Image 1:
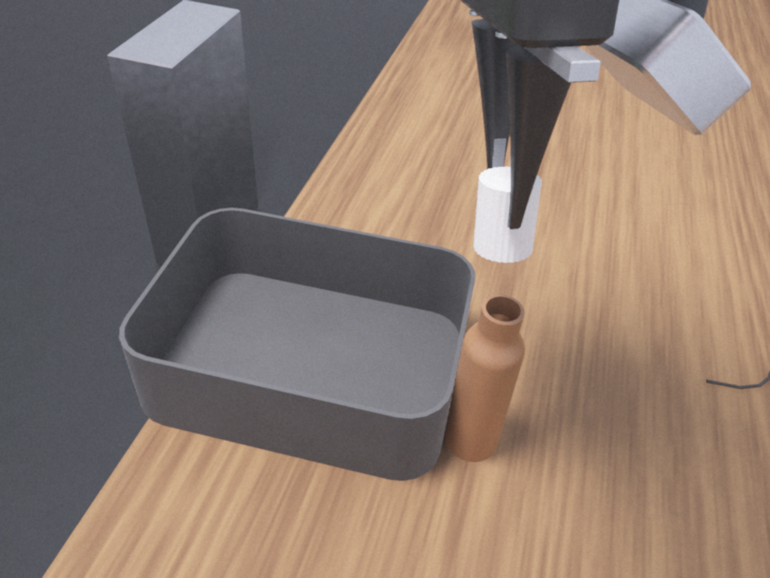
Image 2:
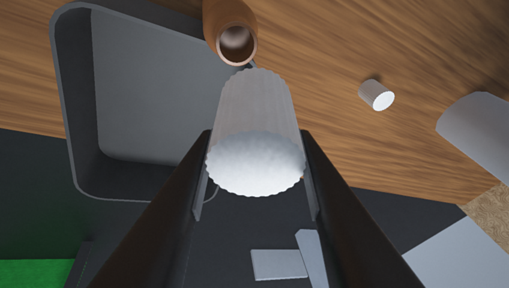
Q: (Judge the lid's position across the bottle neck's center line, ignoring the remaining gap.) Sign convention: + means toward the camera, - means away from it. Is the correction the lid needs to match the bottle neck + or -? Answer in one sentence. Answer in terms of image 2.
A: The correction is +.
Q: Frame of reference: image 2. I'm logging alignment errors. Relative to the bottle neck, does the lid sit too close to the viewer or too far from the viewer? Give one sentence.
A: It sits too far from the viewer.
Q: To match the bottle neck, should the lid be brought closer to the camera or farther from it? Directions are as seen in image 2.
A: Closer
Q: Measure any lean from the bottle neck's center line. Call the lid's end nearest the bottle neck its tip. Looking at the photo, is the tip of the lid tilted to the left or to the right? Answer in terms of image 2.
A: To the right.
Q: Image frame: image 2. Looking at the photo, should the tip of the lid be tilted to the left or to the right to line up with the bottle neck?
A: To the left.
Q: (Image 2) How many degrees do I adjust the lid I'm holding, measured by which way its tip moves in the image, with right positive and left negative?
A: -11°
